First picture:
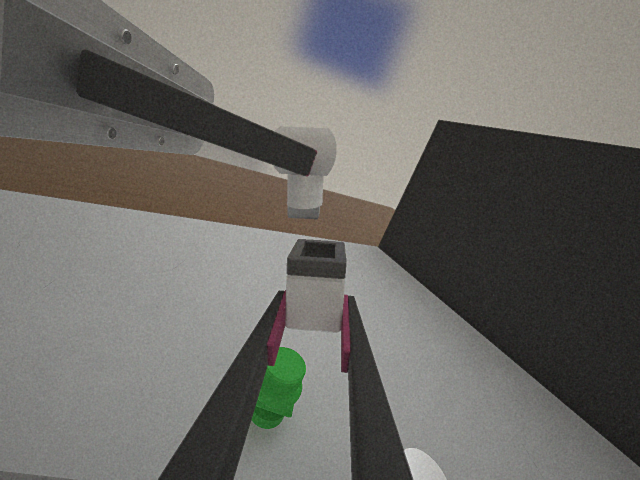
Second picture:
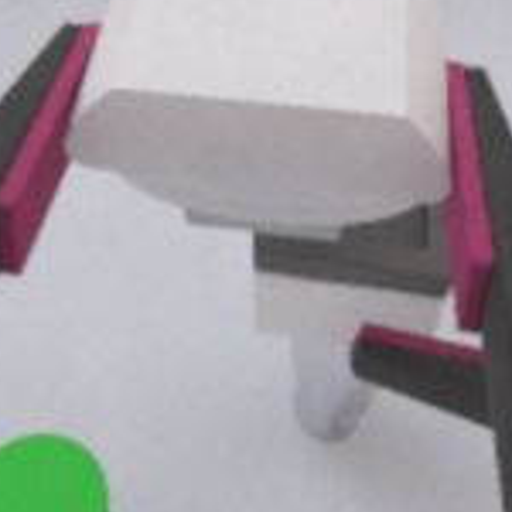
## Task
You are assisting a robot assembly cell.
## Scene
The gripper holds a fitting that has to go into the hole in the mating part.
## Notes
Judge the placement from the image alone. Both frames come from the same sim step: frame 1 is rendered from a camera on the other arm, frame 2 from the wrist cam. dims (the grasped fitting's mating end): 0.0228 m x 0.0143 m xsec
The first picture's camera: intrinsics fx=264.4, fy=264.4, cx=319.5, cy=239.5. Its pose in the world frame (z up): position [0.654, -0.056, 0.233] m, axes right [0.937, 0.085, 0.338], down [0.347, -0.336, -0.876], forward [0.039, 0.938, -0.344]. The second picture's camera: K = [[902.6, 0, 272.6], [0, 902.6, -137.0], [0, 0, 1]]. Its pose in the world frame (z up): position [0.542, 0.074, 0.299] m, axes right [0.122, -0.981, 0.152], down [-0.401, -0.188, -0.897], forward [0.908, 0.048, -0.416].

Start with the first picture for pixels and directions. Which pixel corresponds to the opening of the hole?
(319, 248)
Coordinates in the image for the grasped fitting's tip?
(304, 215)
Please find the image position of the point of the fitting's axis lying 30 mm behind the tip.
(307, 152)
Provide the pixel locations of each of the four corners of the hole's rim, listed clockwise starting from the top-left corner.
(305, 241), (335, 243), (335, 258), (299, 255)
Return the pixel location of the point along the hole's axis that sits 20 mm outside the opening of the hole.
(321, 205)
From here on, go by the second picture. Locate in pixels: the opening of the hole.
(358, 194)
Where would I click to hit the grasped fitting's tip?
(267, 190)
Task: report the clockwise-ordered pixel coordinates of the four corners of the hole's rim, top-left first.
(295, 145), (428, 163), (427, 247), (283, 226)
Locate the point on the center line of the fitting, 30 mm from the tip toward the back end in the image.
(267, 74)
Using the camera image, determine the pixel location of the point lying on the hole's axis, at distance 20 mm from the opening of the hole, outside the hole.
(368, 127)
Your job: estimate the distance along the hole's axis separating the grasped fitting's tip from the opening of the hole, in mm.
12.9 mm
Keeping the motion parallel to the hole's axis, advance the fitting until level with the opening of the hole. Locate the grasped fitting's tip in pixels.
(266, 230)
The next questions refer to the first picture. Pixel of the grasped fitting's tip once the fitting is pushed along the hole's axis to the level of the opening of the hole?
(303, 239)
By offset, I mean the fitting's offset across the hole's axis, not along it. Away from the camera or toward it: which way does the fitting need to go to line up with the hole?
toward
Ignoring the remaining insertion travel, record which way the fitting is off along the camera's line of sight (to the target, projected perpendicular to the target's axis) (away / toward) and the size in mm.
Away, 15.1 mm
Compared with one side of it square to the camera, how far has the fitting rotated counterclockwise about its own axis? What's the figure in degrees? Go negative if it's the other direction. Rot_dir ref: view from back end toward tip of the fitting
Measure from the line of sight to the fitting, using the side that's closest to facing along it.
-4
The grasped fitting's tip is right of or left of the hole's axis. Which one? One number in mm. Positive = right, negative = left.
-7.5
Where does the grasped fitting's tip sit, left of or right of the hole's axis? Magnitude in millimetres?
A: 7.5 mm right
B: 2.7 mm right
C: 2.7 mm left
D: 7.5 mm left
D
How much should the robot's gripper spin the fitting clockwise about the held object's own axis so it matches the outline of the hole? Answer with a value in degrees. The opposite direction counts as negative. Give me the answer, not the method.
+2
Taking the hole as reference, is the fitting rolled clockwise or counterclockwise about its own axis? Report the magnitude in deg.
Counterclockwise, 2°
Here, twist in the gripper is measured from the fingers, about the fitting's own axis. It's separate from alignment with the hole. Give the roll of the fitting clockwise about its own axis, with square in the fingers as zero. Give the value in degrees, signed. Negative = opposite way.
0
